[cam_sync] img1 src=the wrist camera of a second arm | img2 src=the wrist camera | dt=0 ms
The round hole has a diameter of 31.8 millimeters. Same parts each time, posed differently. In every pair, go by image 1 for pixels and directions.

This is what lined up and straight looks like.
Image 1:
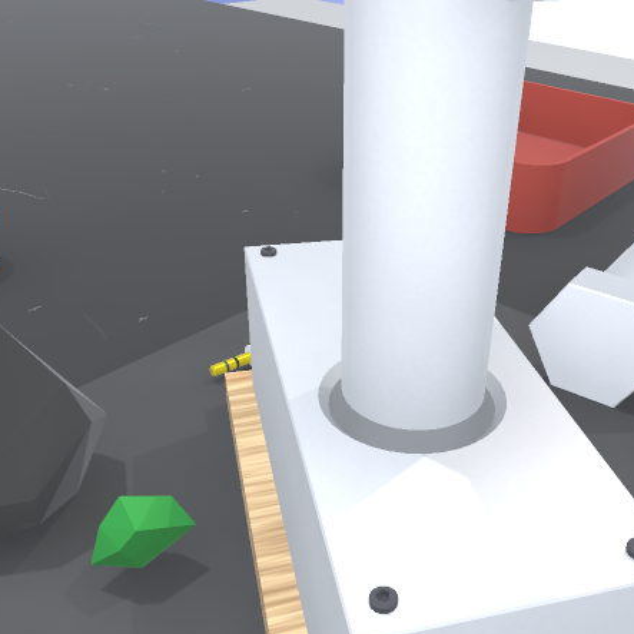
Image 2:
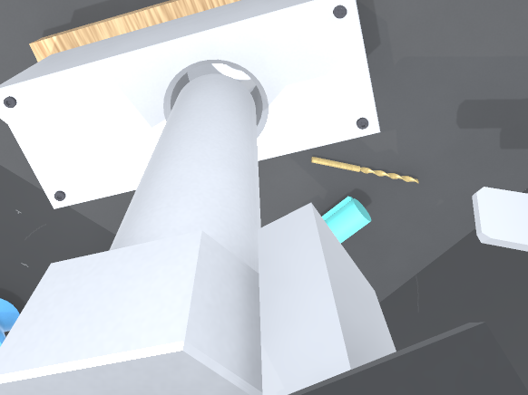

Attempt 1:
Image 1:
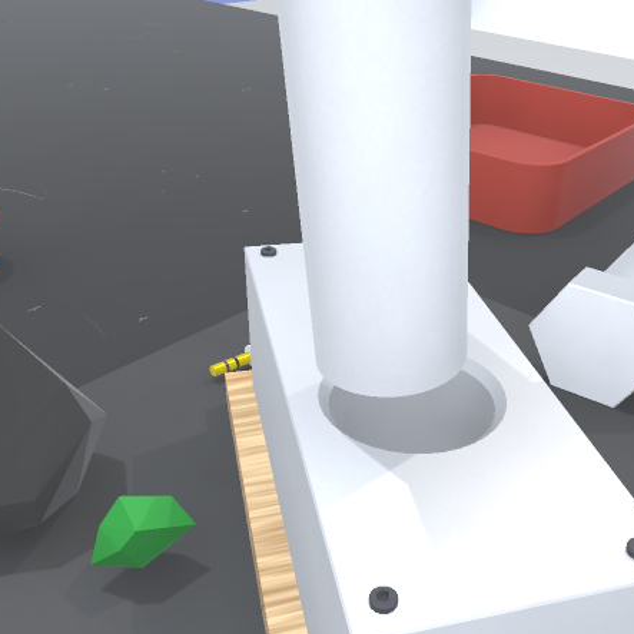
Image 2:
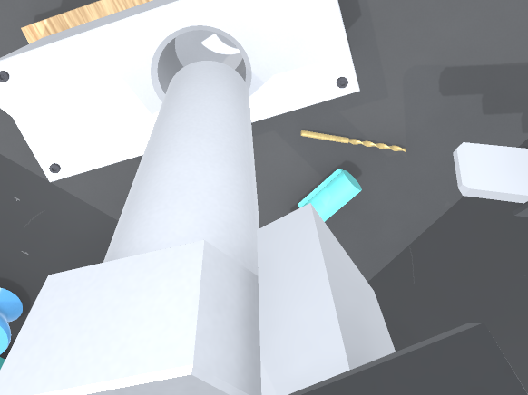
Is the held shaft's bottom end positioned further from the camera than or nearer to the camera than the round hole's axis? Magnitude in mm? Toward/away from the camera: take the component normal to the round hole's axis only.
nearer, 3.2 mm
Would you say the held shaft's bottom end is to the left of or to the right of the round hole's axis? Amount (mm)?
left, 4.4 mm
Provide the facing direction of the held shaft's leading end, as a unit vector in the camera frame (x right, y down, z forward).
[0.03, 0.84, 0.54]

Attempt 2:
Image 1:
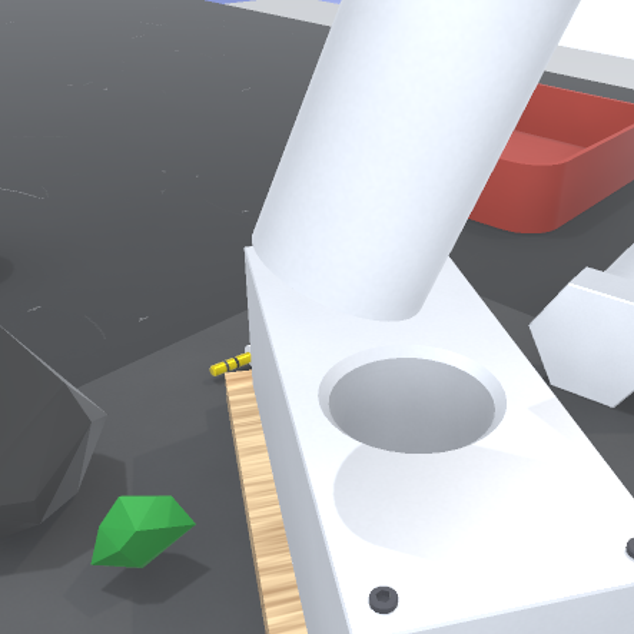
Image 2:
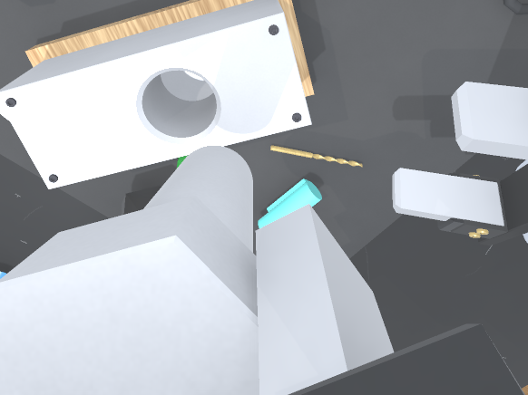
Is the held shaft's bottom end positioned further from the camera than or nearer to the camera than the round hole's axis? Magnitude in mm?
nearer, 17.0 mm
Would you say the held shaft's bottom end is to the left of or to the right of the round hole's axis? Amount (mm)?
left, 12.9 mm
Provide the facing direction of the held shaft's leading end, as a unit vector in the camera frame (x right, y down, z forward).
[-0.42, 0.79, 0.45]

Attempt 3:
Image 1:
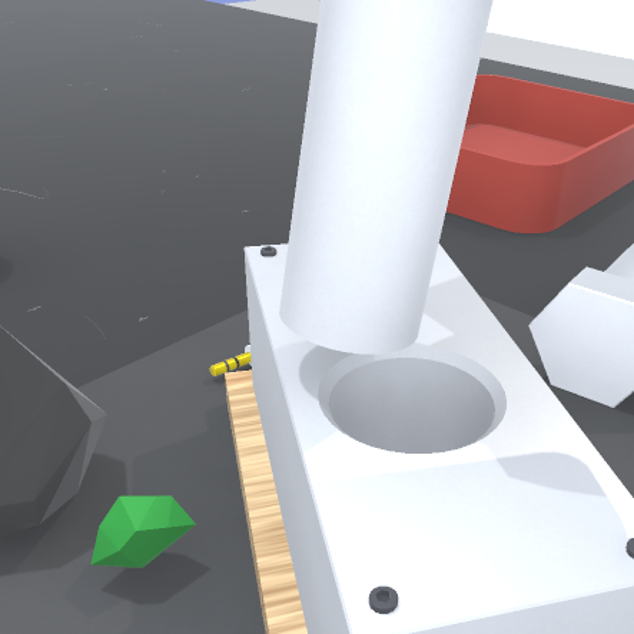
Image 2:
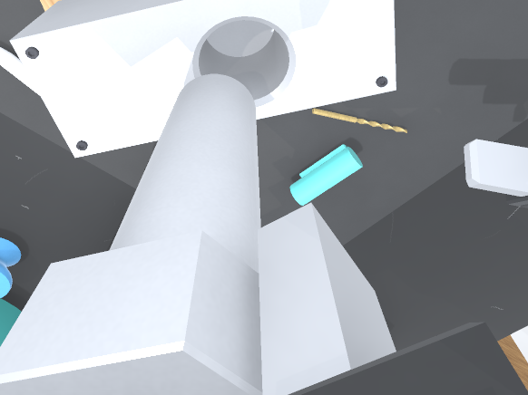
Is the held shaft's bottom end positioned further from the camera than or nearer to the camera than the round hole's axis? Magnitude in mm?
further, 9.6 mm
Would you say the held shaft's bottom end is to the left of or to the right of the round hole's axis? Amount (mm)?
left, 12.6 mm
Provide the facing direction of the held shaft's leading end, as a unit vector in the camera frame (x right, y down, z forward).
[-0.19, 0.87, 0.44]

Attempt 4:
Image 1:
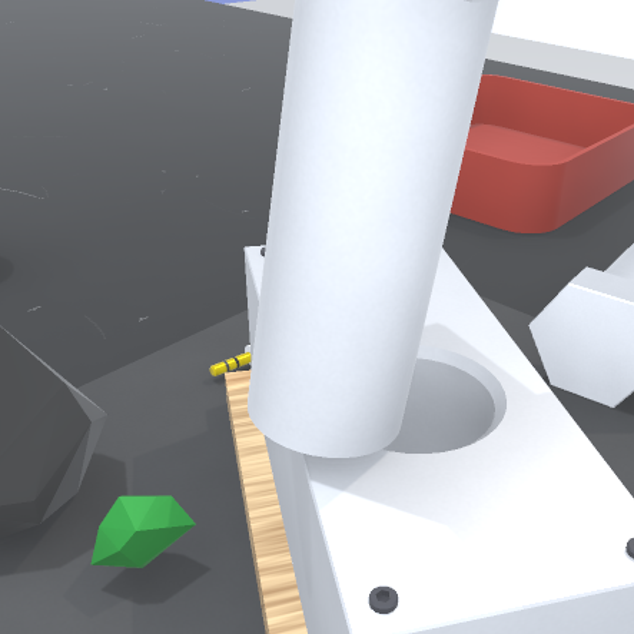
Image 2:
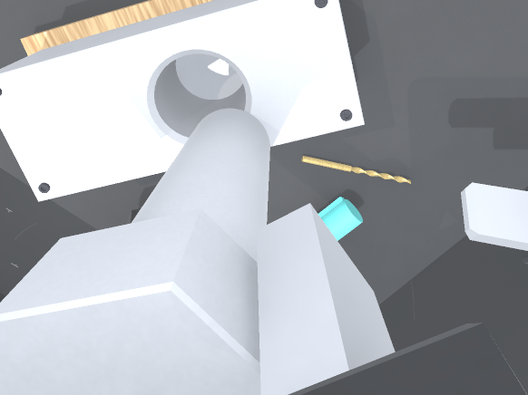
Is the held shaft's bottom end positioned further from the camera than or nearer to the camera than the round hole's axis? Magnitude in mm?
nearer, 10.6 mm
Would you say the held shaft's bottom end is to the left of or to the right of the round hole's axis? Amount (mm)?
left, 15.8 mm
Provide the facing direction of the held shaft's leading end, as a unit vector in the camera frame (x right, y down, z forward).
[-0.19, 0.87, 0.46]
